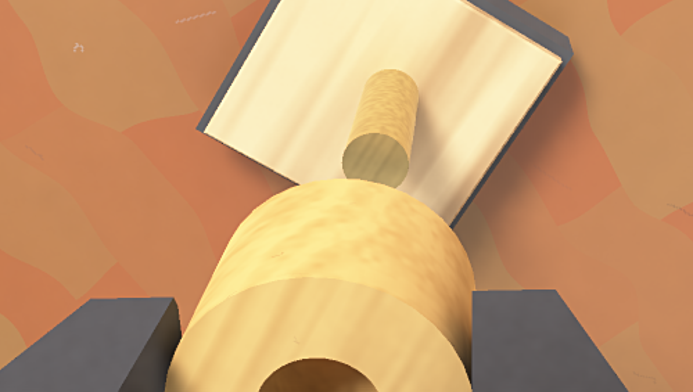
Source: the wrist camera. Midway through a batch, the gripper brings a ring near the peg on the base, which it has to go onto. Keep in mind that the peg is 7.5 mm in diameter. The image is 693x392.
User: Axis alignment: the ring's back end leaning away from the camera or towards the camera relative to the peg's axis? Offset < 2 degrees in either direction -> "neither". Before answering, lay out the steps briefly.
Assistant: If it were straight, the ring would be seen about 32° from end-on
It's seen about 33° from end-on
Its back end leans 33 - 32 = 1° away from the camera, so its leading end points towards the camera
=> neither
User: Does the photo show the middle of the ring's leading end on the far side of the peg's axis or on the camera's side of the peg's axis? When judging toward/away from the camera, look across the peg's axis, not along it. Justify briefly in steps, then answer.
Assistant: Leading end at (347, 293), peg at (375, 163)
Gap along the axis ≈ 28.4 mm
Pushed straight on, it lands at (378, 158)
Its miss has a component of 5.4 px towards the camera
Scale that way ≈ 8.17 px/mm
Offset = 5.4 / 8.17 = 0.7 mm
=> Camera's side
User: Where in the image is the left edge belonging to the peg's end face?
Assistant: (342, 156)
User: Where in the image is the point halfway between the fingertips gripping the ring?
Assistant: (329, 357)
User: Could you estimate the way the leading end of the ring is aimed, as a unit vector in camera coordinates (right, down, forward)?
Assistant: [0.01, -0.32, 0.95]
